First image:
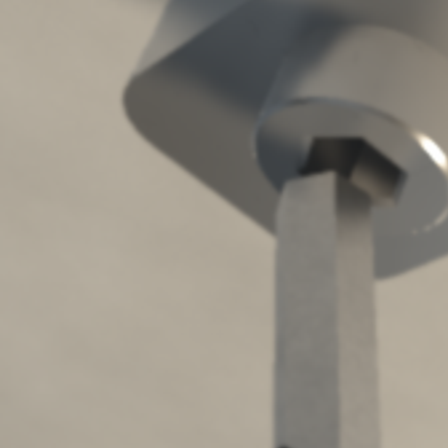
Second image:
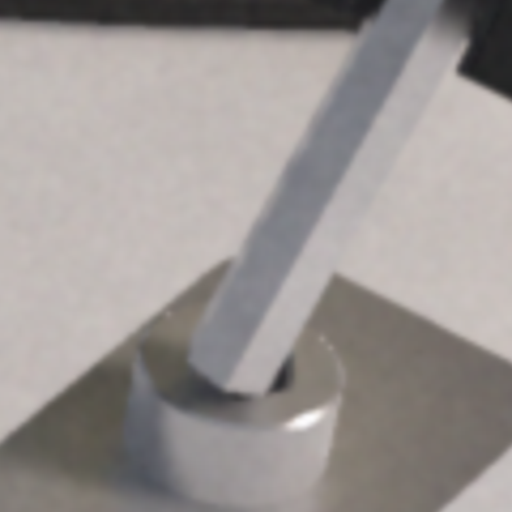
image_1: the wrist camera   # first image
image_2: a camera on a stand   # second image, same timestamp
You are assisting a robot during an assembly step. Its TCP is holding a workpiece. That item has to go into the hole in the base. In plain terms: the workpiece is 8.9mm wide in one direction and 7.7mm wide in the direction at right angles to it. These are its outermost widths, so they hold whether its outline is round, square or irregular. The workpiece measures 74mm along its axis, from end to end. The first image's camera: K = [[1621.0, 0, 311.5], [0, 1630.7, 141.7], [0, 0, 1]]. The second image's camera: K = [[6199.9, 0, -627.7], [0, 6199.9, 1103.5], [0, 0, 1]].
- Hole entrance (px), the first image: [350, 172]
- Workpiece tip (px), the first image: [322, 200]
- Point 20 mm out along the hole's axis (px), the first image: [279, 359]
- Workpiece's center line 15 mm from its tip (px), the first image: [324, 332]
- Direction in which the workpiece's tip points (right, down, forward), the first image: [-0.01, -0.71, 0.70]
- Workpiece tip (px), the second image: [224, 371]
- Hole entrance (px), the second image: [241, 362]
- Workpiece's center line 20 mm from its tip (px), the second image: [324, 192]
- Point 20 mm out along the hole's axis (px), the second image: [277, 186]
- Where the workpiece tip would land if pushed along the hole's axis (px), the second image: [221, 383]
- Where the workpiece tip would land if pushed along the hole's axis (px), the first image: [327, 187]

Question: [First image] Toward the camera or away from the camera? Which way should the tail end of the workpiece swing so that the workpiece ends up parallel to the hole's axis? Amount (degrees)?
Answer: 11° away

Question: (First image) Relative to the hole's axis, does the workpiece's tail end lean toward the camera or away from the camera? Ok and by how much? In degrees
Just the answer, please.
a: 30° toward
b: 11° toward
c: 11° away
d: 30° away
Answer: b

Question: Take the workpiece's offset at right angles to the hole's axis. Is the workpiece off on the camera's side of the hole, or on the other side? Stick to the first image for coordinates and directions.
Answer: the other side

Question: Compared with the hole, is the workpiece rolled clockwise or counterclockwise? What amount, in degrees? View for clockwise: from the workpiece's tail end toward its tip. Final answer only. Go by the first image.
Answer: 3° clockwise

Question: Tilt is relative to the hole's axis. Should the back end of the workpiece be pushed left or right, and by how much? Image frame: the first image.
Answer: Left, 16°

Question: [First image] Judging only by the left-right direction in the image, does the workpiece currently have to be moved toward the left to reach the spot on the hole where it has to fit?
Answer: No

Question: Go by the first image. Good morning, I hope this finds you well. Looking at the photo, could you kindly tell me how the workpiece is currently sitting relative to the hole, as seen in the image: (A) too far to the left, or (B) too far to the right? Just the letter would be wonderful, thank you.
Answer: A

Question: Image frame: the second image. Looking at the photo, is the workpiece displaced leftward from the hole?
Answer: Yes

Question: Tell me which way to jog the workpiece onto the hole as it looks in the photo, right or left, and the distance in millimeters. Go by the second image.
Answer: Right, 1.4 millimeters
